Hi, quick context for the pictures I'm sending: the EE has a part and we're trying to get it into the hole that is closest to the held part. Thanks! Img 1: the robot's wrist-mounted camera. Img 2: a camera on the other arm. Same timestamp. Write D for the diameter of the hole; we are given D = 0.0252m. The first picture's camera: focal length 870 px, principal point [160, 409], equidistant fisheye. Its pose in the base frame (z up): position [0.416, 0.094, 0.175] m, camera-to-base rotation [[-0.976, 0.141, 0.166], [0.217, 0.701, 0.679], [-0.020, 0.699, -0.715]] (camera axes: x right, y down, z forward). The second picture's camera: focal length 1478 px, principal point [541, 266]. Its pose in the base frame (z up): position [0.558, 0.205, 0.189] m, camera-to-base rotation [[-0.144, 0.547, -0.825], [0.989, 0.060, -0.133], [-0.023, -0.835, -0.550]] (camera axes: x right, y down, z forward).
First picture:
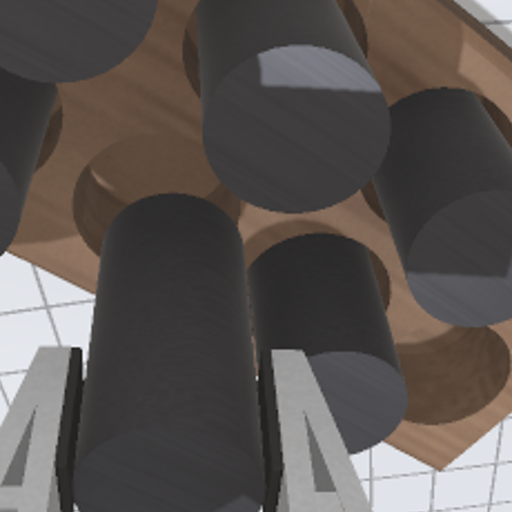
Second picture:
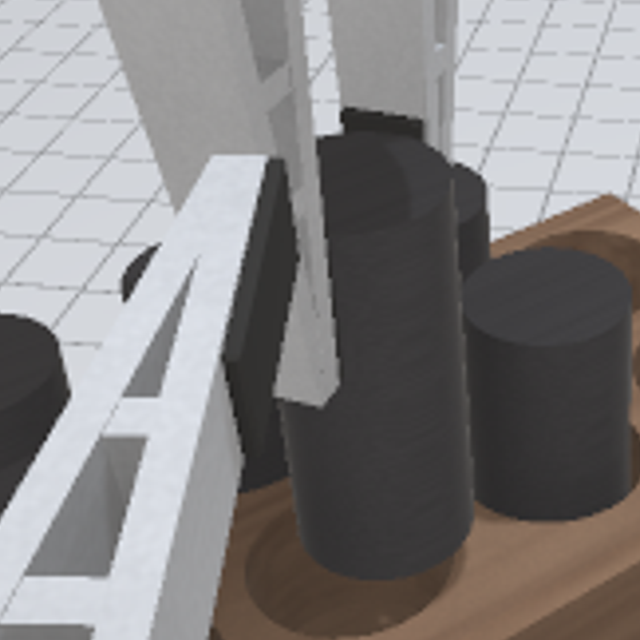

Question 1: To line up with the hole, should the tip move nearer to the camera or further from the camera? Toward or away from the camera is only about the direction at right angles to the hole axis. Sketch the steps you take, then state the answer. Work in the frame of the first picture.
The first picture: tip at [172, 254], hole at [156, 209]
The second picture: tip at [386, 516], hole at [350, 559]
Let g be the gap along the axis, d the offset away from the first picture's camera, and s the offset to the right in the first picture
s ≈ 2.7 mm
In the first picture it looks 6.5 mm out along the axis: 0.52 g + 0.86 d - 0.02 s = 6.5
In the second picture it looks 4.2 mm out along the axis: 0.72 g - 0.38 d + 0.58 s = 4.2
Solving: g = 5.8 mm, d = 4.1 mm
=> nearer
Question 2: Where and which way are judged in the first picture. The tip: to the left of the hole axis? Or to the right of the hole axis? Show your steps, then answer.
Tip at [172, 254], hole at [156, 209]
Gap along the axis ≈ 5.9 mm
Pushed straight in, it lands at [173, 232]
Its miss has a component of 17.6 px to the right
Scale that way ≈ 6.63 px/mm
Offset = 17.6 / 6.63 = 2.7 mm
=> right
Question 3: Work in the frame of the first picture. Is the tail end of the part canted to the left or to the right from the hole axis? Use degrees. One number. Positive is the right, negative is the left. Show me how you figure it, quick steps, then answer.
Tip at [172, 254]
30 mm back along its center line: [170, 394]
If it were straight, that would be at [170, 394]
The difference has a component of 0.0 px to the left
At about 8.29 px/mm, that's 0.0 / 8.29 = 0.0 mm
Its tail end leans asin(0.0 / 30) = 0° that way
=> 0
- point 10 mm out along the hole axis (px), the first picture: [154, 245]
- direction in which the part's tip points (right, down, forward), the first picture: [0.02, -0.70, 0.71]
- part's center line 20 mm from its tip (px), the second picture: [372, 382]
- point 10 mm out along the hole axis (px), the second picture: [342, 496]
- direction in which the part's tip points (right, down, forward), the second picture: [0.02, 0.83, 0.55]
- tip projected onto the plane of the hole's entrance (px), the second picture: [390, 553]
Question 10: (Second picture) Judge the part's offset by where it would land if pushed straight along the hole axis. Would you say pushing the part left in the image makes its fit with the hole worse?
No
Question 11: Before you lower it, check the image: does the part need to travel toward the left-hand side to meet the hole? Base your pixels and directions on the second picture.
Yes
